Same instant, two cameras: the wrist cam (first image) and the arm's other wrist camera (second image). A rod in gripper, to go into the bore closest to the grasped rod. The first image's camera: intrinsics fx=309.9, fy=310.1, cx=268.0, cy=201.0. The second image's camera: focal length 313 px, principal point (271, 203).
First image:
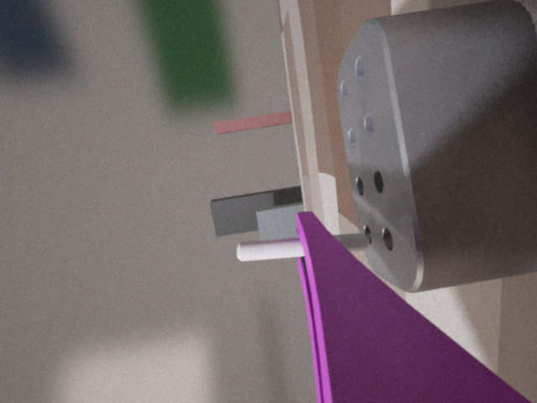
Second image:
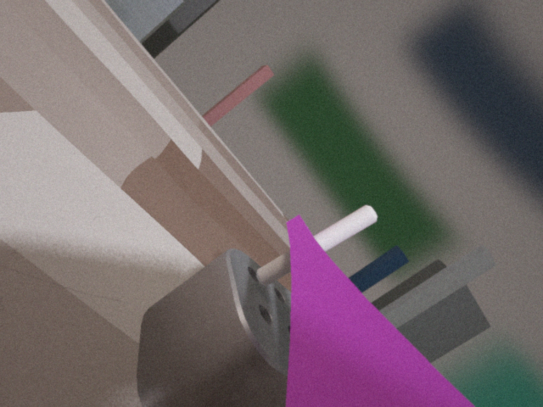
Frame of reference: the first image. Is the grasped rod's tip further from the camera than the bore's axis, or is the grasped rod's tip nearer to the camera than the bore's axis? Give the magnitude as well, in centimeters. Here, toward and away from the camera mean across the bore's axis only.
0.39 cm nearer
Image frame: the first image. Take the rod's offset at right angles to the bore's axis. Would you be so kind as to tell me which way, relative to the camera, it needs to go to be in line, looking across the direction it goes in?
Away from the camera
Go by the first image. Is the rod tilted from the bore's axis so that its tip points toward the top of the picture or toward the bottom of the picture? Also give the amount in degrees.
5 degrees down
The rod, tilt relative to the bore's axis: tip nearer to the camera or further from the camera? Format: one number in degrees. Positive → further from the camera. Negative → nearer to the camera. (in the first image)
2
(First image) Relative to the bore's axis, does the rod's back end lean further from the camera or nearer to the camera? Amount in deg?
2 degrees nearer
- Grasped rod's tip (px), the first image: (366, 241)
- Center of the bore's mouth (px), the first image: (367, 234)
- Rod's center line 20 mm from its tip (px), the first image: (294, 247)
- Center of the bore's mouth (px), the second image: (254, 274)
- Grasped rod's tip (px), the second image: (259, 279)
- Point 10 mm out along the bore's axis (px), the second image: (281, 254)
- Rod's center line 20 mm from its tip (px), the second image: (322, 241)
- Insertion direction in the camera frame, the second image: [-0.79, 0.59, 0.14]
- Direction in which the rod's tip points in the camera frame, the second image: [-0.84, 0.53, 0.11]
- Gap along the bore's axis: 0.19 cm
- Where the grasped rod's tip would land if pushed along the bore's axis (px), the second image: (254, 283)
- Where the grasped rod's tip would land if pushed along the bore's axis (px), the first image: (373, 240)
